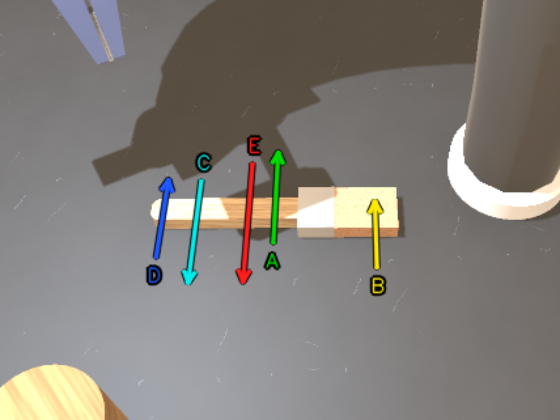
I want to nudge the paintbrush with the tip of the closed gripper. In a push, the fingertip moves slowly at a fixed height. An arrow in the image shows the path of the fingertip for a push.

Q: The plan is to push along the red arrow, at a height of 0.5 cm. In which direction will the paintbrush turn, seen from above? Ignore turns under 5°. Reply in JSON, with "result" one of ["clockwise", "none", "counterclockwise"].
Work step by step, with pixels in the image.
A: The push goes from (252, 163) to (243, 281).
In the image, it goes mostly down.
The center of mass is at (292, 212).
The push's line passes left of the center of mass.
Pushing down, left of the center of mass, turns it counterclockwise.
Answer: {"result": "counterclockwise"}
